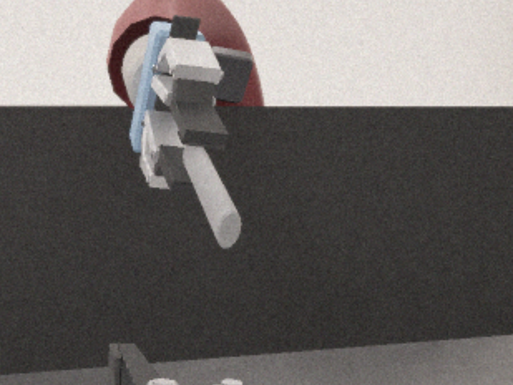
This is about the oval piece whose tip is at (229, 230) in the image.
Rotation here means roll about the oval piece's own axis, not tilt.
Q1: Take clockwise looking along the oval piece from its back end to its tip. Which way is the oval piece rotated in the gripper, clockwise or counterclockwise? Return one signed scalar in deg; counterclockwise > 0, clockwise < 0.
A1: -8

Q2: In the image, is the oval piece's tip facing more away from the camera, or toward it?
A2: toward
